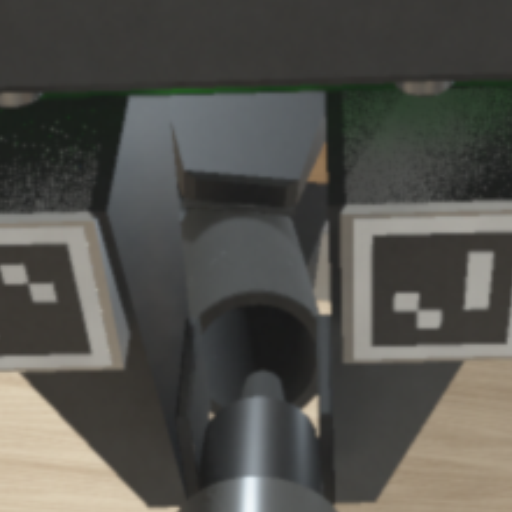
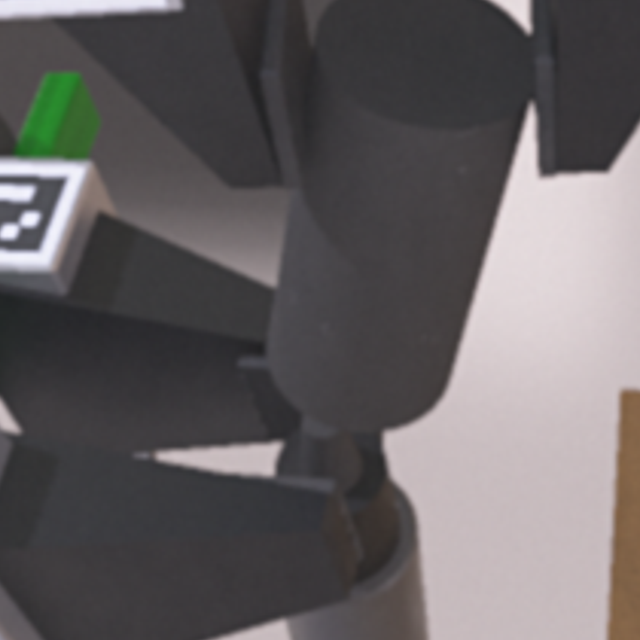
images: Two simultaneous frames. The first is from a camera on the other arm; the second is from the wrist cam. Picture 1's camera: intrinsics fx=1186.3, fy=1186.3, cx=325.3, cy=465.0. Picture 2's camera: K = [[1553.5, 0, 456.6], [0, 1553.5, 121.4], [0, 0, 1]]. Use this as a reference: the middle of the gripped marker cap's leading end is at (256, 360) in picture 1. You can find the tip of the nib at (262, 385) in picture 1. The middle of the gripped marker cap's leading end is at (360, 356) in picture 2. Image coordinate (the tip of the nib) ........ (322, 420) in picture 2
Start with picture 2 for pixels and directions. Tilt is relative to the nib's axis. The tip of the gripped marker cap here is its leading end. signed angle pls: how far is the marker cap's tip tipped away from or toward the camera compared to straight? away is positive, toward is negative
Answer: -3°

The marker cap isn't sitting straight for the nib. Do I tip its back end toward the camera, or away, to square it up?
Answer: Toward

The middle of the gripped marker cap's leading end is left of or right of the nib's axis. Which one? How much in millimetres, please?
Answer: 5 mm right

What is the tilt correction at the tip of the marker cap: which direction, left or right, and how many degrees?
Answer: Right, 12°

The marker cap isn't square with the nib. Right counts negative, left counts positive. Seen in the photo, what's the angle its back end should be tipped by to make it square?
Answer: 12°
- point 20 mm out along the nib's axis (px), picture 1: (265, 298)
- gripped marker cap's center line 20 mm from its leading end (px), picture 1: (246, 305)
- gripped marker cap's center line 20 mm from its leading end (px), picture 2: (386, 237)
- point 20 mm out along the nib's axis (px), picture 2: (305, 323)
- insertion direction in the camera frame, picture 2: [0.03, 0.66, 0.75]
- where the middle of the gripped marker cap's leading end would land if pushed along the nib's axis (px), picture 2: (368, 414)
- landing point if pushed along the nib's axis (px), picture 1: (254, 417)
